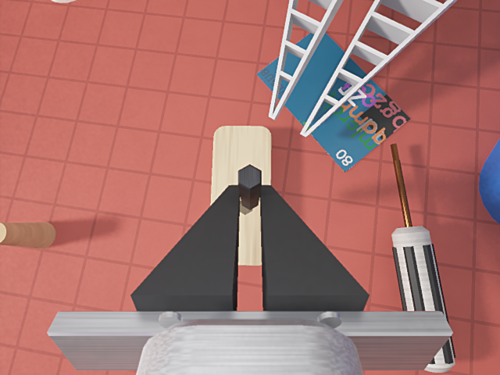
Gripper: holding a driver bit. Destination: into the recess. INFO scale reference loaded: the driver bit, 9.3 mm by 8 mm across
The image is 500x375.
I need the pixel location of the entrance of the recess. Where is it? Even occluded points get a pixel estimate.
[245, 206]

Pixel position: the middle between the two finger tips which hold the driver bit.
[249, 188]

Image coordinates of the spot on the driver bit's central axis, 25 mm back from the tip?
[250, 191]

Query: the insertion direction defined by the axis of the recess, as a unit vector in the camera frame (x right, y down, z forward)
[0.05, 0.18, 0.98]

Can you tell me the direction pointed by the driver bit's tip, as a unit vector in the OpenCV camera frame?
[0.00, 0.20, 0.98]

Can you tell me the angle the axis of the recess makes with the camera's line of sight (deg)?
8

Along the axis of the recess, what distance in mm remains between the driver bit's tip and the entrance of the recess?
Can't tell exactly from nearly end-on: roughly 16 to 35 mm. A side view would settle it.

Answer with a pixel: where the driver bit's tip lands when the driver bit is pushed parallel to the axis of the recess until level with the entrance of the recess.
[251, 206]

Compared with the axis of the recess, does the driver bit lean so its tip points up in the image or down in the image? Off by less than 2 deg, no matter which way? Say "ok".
ok

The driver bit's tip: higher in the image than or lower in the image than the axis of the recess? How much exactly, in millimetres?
0 mm

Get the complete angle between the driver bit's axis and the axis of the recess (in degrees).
3
